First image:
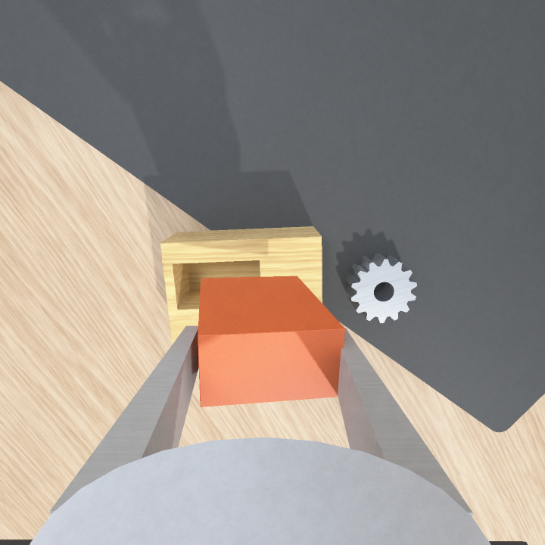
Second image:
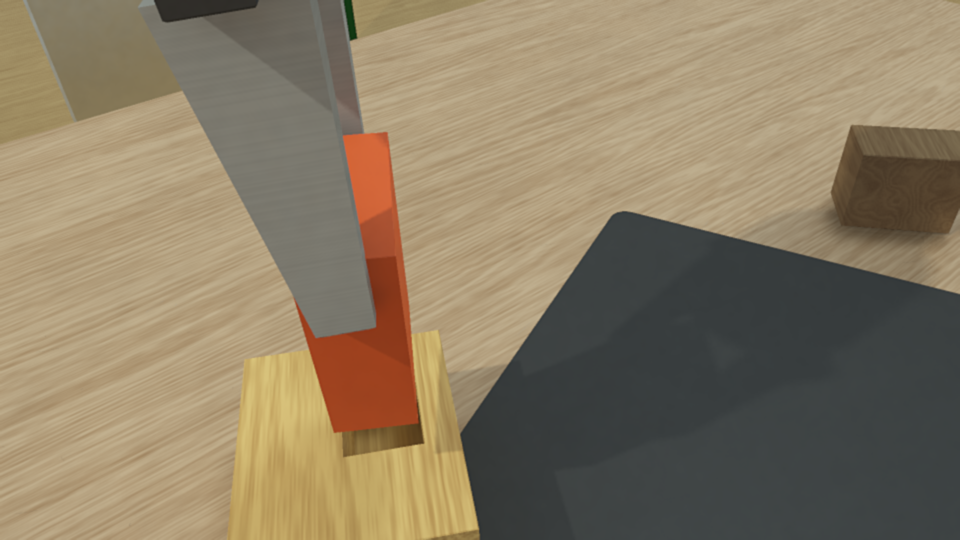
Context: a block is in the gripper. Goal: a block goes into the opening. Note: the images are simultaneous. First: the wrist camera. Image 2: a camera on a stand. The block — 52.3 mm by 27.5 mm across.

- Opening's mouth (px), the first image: (217, 285)
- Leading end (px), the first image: (249, 301)
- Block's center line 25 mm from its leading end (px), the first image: (255, 316)
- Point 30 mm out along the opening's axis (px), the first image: (211, 299)
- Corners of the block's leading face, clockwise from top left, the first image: (200, 278), (297, 275), (295, 322), (202, 326)
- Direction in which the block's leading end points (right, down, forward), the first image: [-0.16, -0.26, 0.95]
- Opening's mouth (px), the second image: (379, 396)
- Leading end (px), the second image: (374, 363)
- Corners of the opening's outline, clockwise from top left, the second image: (338, 354), (409, 343), (425, 443), (343, 457)
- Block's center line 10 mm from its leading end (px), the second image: (370, 346)
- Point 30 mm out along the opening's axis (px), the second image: (369, 343)
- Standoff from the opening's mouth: 41.1 mm
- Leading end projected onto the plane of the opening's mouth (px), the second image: (387, 438)
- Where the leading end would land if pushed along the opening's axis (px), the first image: (252, 281)

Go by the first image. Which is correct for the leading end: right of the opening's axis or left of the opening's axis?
Right

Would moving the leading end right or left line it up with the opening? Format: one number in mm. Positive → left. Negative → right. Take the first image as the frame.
20.8

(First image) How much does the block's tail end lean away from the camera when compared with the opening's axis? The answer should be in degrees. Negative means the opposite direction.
-3

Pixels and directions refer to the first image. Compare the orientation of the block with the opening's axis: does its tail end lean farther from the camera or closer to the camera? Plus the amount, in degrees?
3 deg closer

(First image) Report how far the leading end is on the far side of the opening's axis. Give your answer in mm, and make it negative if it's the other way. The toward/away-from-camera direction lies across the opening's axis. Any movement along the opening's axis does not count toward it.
-9.2

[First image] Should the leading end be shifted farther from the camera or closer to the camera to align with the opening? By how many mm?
9.2 mm farther

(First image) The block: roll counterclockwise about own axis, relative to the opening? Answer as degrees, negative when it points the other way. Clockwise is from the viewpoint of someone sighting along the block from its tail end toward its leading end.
-3

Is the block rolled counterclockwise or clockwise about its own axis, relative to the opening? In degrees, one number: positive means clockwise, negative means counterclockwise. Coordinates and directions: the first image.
3

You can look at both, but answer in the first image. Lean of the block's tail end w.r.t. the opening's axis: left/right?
Right

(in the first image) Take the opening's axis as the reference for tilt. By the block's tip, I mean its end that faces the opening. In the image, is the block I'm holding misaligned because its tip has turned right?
No
